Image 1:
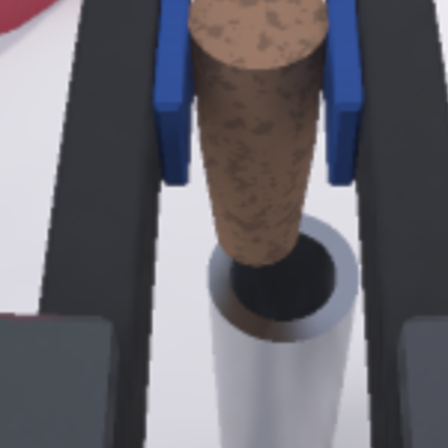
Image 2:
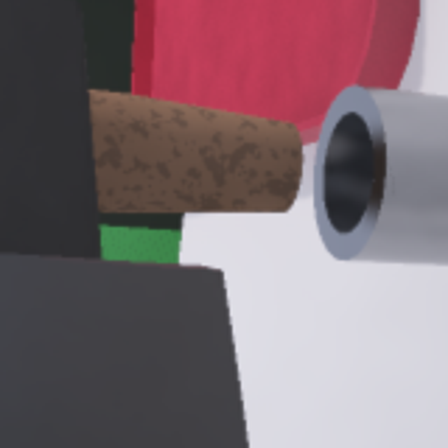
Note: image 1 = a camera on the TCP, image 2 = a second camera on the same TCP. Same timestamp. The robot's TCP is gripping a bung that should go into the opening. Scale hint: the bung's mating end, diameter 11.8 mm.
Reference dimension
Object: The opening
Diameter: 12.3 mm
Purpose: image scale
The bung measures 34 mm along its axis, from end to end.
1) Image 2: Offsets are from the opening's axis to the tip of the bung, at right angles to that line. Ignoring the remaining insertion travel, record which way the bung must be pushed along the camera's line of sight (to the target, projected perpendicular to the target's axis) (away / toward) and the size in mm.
Toward, 4.1 mm
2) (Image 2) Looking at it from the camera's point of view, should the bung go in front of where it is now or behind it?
front
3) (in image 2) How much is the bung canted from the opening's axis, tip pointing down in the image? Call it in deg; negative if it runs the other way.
0
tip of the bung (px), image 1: (257, 230)
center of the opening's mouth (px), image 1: (283, 274)
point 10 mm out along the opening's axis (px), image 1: (285, 227)
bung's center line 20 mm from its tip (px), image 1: (257, 118)
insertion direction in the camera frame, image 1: [0.00, 0.67, 0.74]
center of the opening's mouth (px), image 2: (347, 173)
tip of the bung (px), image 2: (285, 167)
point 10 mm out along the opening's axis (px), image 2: (255, 165)
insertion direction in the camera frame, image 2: [0.99, 0.08, 0.09]
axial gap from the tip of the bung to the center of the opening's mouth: 5.1 mm
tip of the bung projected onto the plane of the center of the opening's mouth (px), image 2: (330, 171)
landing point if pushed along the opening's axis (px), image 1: (257, 253)
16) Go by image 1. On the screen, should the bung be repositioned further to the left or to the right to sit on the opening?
It should be repositioned further to the right.
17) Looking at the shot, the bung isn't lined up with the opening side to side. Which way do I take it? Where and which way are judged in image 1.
Right
